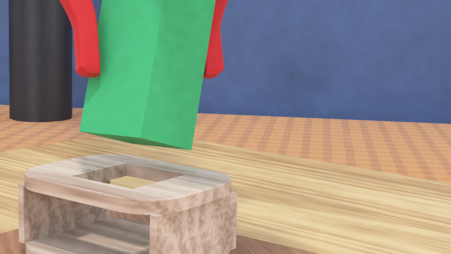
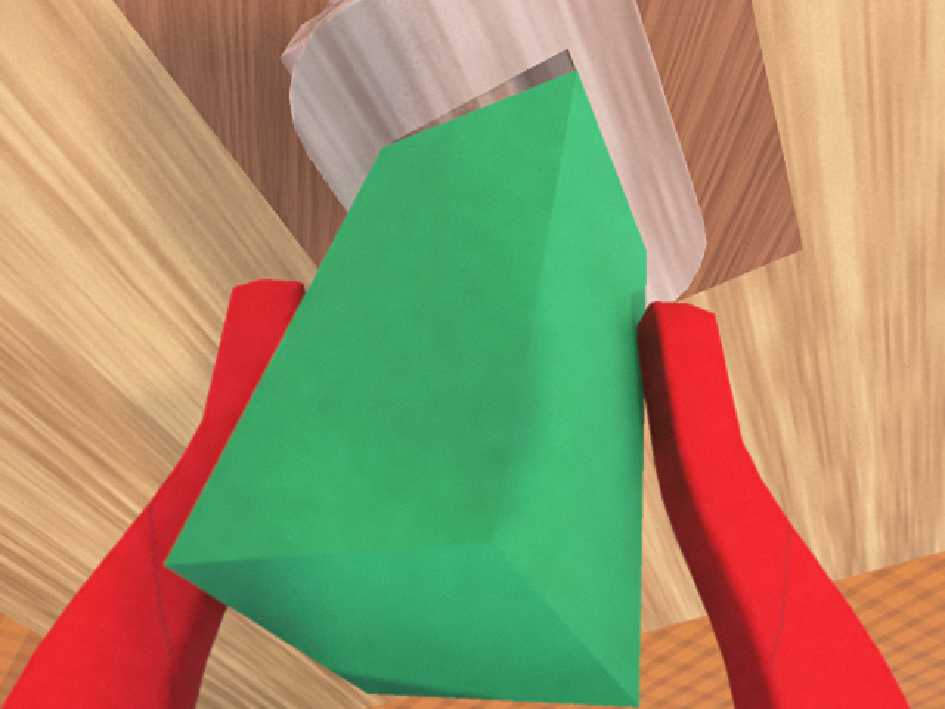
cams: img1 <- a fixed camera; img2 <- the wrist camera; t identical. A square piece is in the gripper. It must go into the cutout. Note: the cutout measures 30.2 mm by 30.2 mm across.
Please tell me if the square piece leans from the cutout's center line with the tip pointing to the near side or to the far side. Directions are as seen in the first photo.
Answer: Near side

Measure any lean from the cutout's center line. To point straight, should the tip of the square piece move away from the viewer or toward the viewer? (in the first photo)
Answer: away

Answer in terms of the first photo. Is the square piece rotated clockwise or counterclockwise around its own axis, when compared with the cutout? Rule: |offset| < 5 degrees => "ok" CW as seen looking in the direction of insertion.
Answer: ok

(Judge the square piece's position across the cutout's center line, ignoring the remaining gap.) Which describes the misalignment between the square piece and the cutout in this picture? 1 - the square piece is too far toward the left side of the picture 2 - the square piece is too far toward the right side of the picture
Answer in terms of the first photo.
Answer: 2

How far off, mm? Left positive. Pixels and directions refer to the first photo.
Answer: -2 mm

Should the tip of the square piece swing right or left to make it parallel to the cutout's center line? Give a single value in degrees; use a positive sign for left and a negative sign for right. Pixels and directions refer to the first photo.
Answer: -9.2

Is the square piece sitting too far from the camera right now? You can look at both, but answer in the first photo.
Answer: No

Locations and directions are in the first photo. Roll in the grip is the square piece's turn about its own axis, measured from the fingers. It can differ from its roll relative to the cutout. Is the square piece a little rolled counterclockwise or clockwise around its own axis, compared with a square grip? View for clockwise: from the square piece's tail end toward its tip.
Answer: Counterclockwise
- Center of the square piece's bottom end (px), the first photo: [136, 140]
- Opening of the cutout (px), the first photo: [129, 175]
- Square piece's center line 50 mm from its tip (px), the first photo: [158, 9]
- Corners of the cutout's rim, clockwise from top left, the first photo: [71, 176], [126, 163], [186, 174], [132, 188]
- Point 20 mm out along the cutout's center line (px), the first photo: [129, 122]
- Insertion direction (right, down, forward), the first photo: [-0.02, 0.99, 0.16]
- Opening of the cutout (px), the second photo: [516, 180]
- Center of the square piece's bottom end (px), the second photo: [517, 200]
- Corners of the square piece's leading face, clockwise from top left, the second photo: [381, 147], [577, 69], [646, 250], [474, 295]
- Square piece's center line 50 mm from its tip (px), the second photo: [446, 498]
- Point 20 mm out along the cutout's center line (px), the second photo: [532, 238]
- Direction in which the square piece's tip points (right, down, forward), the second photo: [0.18, -0.73, 0.66]
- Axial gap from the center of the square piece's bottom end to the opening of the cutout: 13 mm
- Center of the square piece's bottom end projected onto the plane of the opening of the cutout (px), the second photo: [508, 164]
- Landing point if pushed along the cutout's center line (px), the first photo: [135, 176]
